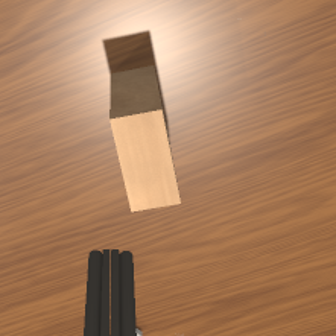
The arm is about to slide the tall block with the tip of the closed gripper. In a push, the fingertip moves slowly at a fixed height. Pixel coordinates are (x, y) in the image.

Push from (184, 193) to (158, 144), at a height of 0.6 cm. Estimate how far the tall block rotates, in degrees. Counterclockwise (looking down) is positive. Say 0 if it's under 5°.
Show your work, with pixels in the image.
In the image, it goes mostly up.
The center of mass is at (143, 134). Projected to the push's height, it's at (141, 114).
The push's line passes through the center of mass.
Pushing up, through the center of mass, slides it with almost no turn.
Answer: 0
